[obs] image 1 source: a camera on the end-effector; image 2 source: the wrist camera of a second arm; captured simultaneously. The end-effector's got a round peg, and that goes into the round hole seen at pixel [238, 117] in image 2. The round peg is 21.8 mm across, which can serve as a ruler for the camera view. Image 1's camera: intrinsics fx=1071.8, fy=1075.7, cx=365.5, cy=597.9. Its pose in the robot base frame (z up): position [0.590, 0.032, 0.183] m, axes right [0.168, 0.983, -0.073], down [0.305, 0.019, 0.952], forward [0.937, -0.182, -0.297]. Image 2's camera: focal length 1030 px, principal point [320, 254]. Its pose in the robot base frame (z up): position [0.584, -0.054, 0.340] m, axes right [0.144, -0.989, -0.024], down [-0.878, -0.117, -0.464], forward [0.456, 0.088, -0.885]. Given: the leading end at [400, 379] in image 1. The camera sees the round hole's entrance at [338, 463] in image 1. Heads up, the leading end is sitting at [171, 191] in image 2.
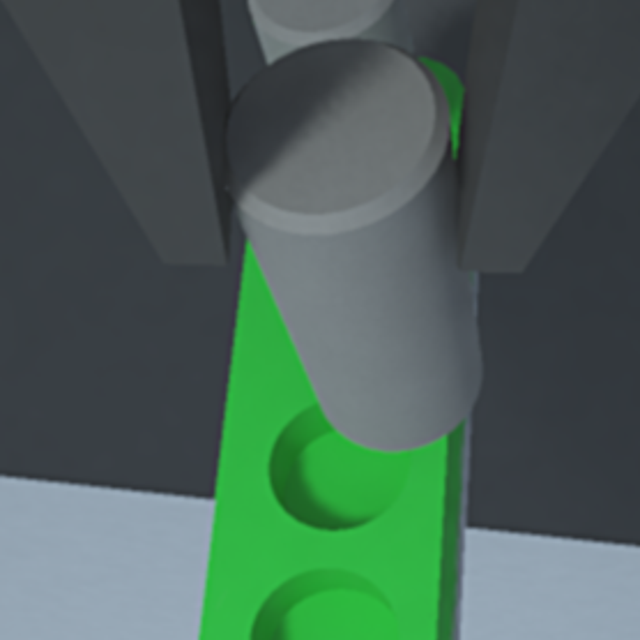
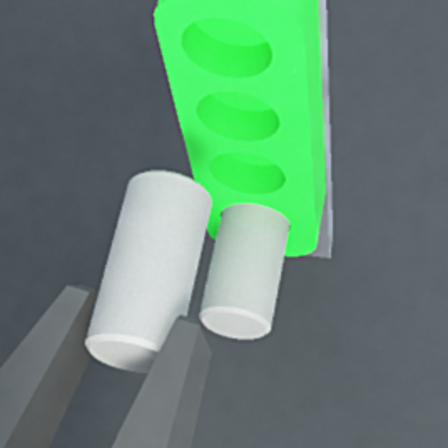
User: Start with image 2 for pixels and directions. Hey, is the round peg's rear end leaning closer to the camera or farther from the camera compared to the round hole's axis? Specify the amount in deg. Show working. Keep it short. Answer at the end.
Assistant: If it were straight, the round peg would be seen about 61° from end-on
It's seen about 61° from end-on
Its rear end leans 61 - 61 = 0°
Final answer: 0°
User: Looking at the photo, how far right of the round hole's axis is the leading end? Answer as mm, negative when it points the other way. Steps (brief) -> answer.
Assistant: Leading end at [171, 191], round hole at [238, 117]
Gap along the axis ≈ 24.8 mm
Pushed straight in, it lands at [190, 113]
Its miss has a component of 47.2 px left
Scale that way ≈ 3.76 px/mm
Offset = 47.2 / 3.76 = 12.6 mm
Final answer: -12.6
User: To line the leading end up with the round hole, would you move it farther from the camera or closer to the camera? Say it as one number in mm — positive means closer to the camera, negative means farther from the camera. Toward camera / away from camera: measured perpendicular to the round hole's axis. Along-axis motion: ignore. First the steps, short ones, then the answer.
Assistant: Image 2: leading end at [171, 191], round hole at [238, 117]
Image 1: leading end at [400, 379], round hole at [338, 463]
Let g be the gap along the axis, d the offset away from image 2's camera, and s the offset to the right in image 2
s ≈ -12.5 mm
In image 2 it looks 22.4 mm out along the axis: 0.83 g + 0.56 d + 0.02 s = 22.4
In image 1 it looks 11.8 mm across the axis (right is positive): 0.66 d - 0.75 s = 11.8
Solving: g = 24.8 mm, d = 3.7 mm
Final answer: 3.7
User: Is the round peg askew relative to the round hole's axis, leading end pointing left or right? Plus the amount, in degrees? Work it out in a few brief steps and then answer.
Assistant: Leading end at [171, 191]
30 mm back along its center line: [145, 294]
If it were straight, that would be at [145, 294]
The difference has a component of 0.0 px left
At about 4.14 px/mm, that's 0.0 / 4.14 = 0.0 mm
Its rear end leans asin(0.0 / 30) = 0° that way
Final answer: 0°
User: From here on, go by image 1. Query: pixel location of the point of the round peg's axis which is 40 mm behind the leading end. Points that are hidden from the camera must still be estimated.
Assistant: [342, 173]
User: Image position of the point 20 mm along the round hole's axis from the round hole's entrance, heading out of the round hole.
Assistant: [310, 401]
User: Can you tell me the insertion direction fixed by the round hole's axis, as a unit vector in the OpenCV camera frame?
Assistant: [0.17, 0.30, 0.94]
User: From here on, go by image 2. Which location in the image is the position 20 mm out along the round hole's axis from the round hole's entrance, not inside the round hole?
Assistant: [224, 180]
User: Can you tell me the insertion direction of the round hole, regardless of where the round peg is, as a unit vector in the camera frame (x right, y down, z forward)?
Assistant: [0.14, -0.88, 0.46]
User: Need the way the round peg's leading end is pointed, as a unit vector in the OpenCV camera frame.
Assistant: [0.14, -0.88, 0.46]
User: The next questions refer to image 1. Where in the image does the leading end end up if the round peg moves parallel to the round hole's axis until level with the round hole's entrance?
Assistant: [422, 460]
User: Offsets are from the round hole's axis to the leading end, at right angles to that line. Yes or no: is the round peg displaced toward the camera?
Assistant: Yes
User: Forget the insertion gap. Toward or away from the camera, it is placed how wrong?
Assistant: Too much toward the camera
